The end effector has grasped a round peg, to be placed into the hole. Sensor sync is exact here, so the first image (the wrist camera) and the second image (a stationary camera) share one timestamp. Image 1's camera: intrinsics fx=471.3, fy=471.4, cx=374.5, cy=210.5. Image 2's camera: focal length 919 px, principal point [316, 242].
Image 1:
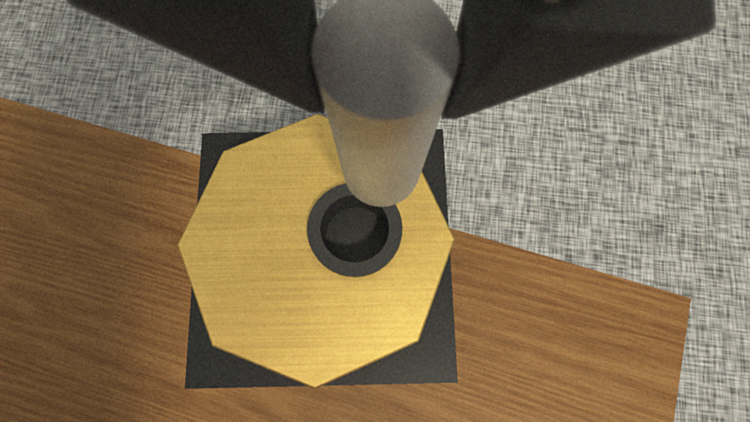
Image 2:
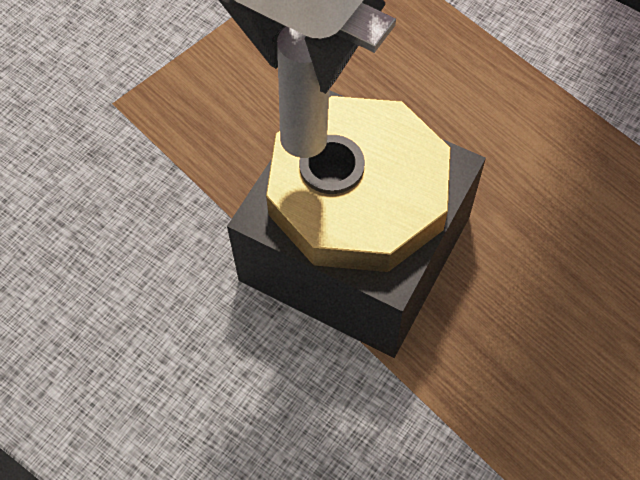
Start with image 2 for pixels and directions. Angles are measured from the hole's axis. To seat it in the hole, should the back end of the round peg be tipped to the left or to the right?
left
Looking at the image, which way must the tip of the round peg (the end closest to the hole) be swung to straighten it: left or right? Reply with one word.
right
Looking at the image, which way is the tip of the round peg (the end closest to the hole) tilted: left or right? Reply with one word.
left
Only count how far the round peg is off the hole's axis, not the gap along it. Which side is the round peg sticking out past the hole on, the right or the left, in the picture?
left
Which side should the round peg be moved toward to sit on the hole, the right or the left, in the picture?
right
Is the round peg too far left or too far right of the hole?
left
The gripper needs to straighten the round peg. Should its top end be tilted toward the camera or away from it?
toward
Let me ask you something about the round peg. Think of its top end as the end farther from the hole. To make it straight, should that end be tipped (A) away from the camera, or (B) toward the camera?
B
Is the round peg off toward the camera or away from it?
toward
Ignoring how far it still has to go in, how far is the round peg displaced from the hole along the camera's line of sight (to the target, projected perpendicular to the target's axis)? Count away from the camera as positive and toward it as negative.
-7.0 mm
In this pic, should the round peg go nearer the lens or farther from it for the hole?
Farther
